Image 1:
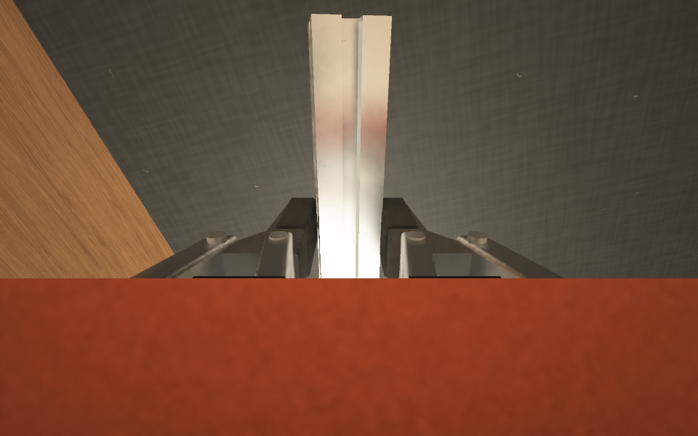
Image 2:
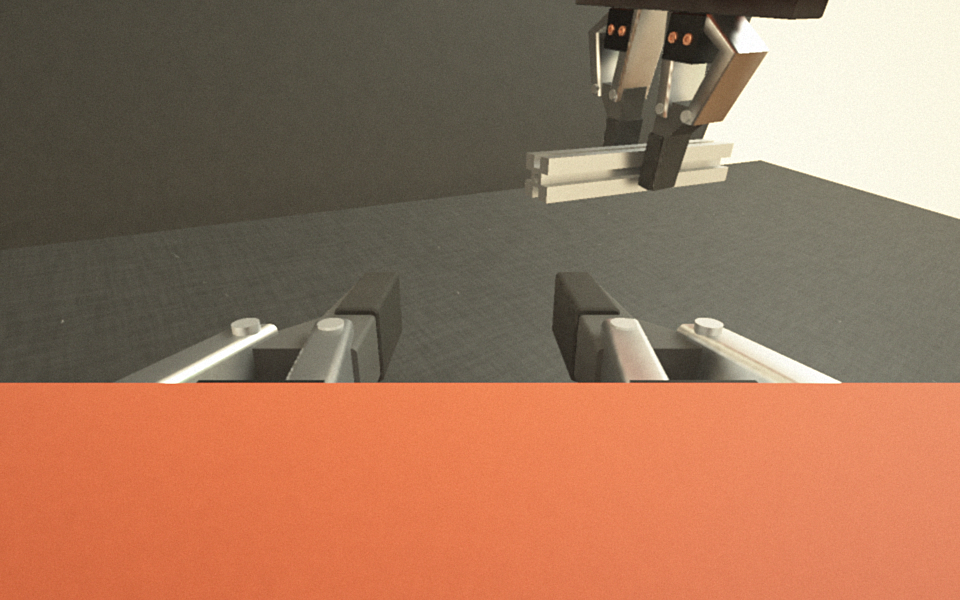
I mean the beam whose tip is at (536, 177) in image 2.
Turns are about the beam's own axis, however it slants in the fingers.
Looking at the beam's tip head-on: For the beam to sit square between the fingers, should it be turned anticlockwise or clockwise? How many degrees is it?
clockwise, 9°

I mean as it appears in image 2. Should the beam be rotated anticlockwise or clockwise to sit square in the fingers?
clockwise

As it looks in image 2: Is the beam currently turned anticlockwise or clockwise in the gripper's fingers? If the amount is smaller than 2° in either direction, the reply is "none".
anticlockwise

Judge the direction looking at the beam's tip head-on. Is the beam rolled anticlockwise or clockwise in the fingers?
anticlockwise
